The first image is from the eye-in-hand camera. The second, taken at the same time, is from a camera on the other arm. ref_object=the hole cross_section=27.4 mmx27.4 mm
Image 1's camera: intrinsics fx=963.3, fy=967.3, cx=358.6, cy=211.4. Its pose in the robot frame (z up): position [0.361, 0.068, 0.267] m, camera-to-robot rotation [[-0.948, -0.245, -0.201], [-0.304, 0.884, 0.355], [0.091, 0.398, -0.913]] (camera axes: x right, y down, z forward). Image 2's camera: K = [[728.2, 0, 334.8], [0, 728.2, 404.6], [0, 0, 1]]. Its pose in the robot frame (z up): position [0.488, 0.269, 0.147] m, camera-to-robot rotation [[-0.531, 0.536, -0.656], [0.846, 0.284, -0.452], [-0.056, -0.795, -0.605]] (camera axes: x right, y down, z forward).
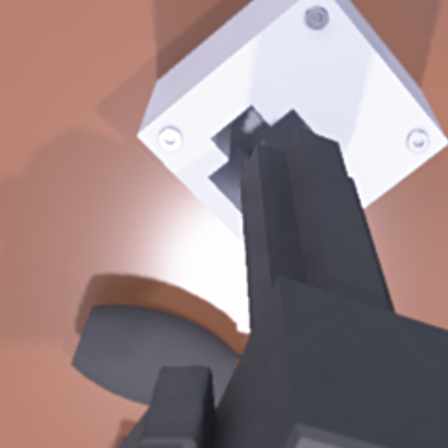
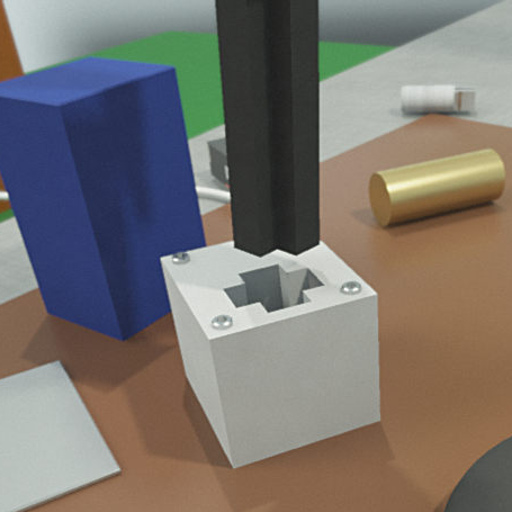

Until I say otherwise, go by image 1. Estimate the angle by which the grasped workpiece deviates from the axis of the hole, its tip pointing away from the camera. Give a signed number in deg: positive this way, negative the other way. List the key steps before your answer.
Tip at [297, 179]
50 mm back along its center line: [318, 291]
If it were straight, that would be at [306, 279]
The difference has a component of 13.4 px further from the camera
At about 4.79 px/mm, that's 13.4 / 4.79 = 2.8 mm
Its back end leans asin(2.8 / 50) = 3° that way, so its tip points nearer to the camera
Answer: -3

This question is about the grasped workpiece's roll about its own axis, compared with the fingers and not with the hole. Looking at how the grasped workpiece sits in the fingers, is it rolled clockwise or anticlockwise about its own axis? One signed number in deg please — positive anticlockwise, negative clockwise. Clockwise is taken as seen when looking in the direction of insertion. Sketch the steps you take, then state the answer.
Across its tip, its midline runs from [248, 162] to [344, 196]
Square in the fingers, that would run from [244, 182] to [349, 176]
So it's rolled about 25° clockwise
Answer: -25

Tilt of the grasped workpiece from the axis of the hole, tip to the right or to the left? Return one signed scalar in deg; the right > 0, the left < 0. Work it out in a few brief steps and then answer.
Tip at [297, 179]
50 mm back along its center line: [318, 291]
If it were straight, that would be at [306, 279]
The difference has a component of 11.6 px to the right
At about 5.38 px/mm, that's 11.6 / 5.38 = 2.2 mm
Its back end leans asin(2.2 / 50) = 3° that way, so its tip points to the left
Answer: -3

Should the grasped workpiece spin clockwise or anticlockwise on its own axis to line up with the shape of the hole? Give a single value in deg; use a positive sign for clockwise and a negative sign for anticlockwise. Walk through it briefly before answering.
Across its tip, its midline runs from [248, 162] to [344, 196]
Matched to the hole, that would run from [263, 143] to [330, 214]
So it's rolled about 27° anticlockwise
Answer: 27
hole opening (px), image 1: [267, 162]
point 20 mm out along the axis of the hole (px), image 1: [267, 194]
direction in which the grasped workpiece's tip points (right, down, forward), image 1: [-0.13, -0.45, 0.89]
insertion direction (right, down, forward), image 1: [-0.09, -0.40, 0.91]
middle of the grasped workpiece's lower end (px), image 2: [276, 239]
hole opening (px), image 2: [273, 287]
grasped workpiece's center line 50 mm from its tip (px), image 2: [268, 52]
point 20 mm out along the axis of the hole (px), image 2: [265, 222]
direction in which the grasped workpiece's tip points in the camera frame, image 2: [-0.01, 0.81, 0.58]
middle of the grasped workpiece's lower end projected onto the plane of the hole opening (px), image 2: [280, 276]
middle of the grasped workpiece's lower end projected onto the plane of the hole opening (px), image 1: [295, 161]

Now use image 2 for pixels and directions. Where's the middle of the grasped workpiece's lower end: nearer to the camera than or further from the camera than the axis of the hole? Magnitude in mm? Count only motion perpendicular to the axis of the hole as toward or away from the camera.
further, 6.4 mm
